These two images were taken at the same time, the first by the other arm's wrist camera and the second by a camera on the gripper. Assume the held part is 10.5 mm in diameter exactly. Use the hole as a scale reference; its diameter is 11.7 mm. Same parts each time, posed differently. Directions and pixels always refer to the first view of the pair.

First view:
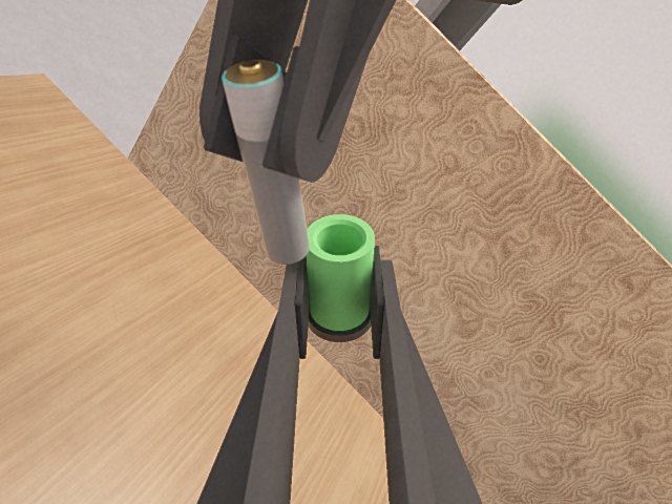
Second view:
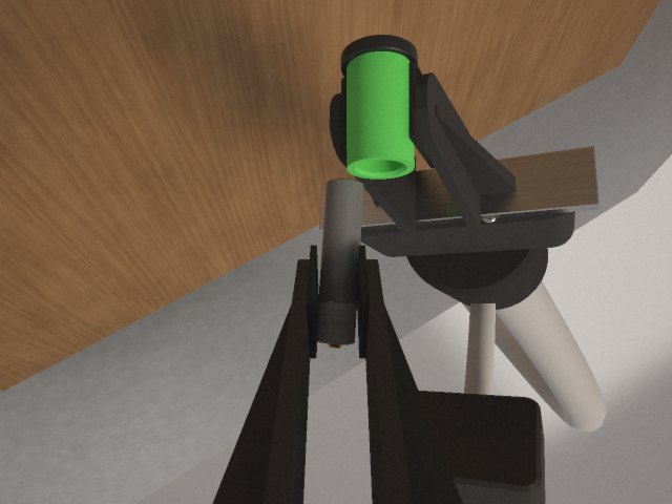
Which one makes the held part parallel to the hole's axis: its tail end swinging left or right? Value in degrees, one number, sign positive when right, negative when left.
+4.2

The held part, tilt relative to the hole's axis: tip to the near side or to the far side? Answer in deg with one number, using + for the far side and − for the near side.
+0.2

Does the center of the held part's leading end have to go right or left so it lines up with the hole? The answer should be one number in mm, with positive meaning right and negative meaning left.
+13

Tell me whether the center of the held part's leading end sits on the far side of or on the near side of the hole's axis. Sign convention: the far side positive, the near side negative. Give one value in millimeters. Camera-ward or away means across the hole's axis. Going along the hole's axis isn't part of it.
-4
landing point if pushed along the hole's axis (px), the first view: (288, 251)

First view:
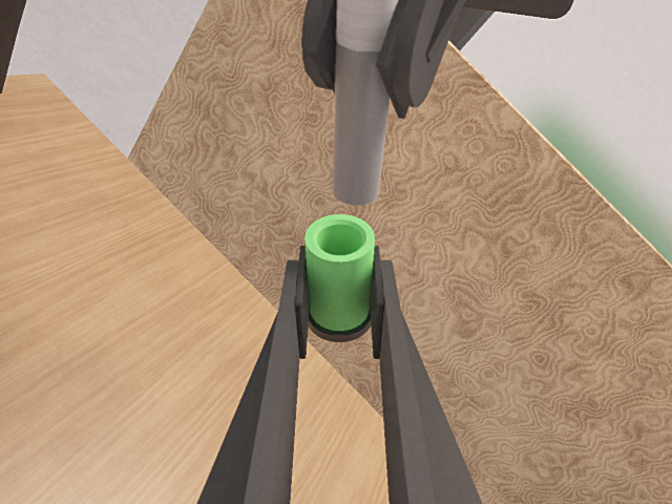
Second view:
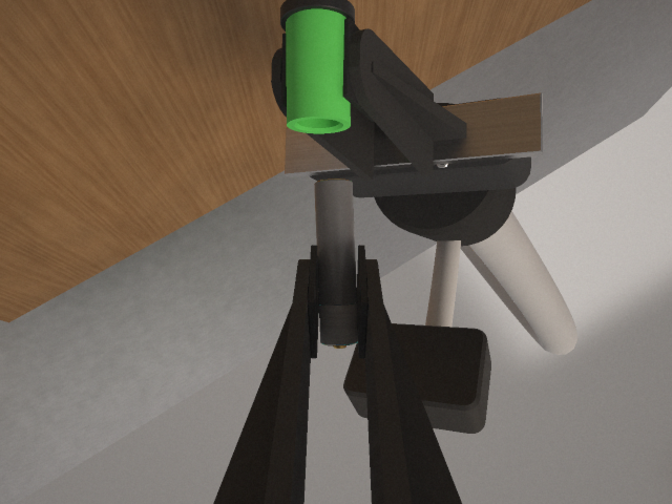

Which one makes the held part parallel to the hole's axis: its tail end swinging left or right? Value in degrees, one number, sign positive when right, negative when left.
-1.8

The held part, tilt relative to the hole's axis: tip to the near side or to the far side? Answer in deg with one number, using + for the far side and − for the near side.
+0.2

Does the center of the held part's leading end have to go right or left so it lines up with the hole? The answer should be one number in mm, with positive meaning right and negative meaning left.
-3

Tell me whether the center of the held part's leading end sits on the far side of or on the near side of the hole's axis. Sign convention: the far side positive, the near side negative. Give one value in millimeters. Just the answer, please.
-2
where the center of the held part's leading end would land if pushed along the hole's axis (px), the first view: (353, 241)

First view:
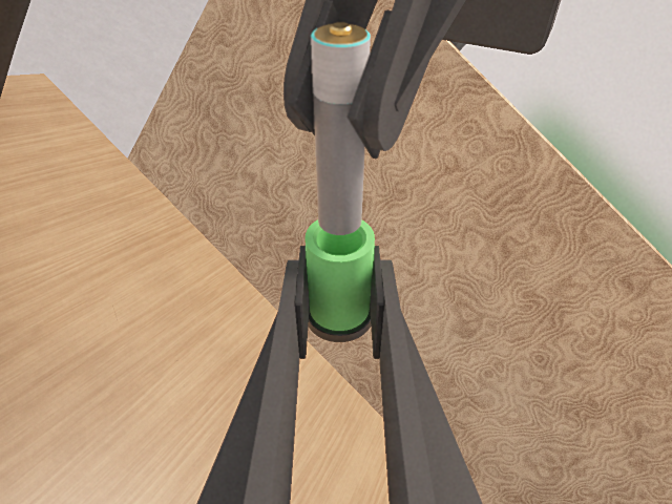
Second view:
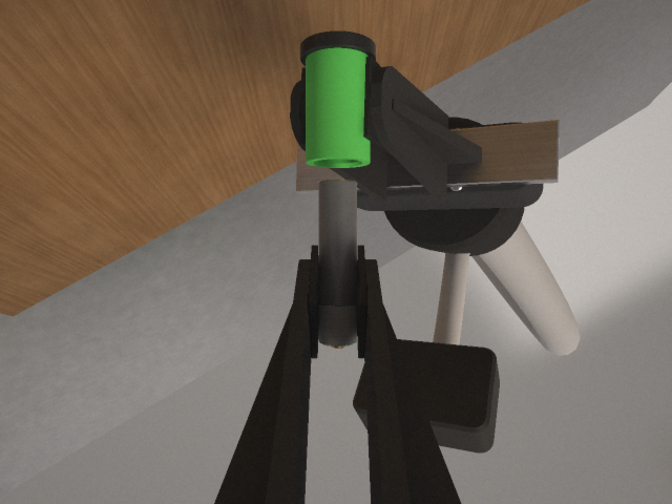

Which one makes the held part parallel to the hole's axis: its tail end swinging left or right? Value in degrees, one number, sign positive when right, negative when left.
0.0

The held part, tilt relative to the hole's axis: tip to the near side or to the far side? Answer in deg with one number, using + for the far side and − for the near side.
0.0

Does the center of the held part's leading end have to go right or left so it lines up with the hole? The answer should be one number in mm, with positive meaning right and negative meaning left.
0

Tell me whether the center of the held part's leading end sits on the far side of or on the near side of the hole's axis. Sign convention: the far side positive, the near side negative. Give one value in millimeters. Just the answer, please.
0
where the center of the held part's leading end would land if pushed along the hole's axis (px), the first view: (339, 236)

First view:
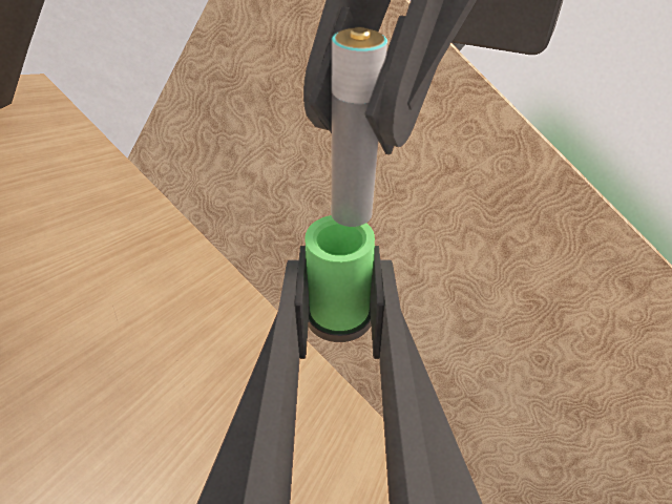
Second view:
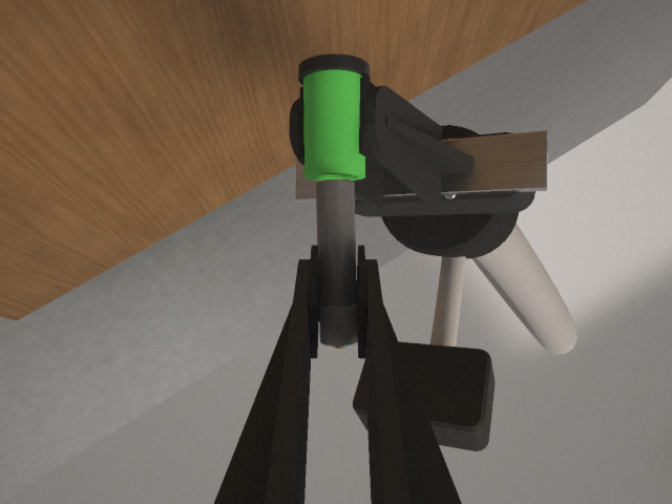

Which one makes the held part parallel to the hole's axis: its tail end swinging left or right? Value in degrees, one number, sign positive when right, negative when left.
-0.9

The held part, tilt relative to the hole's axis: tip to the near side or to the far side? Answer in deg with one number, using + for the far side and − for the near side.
+0.4

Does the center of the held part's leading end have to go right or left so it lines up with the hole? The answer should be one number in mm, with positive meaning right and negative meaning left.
-3

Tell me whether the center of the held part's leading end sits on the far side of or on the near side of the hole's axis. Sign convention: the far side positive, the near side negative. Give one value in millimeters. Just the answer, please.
+6
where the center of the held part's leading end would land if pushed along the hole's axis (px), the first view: (351, 220)
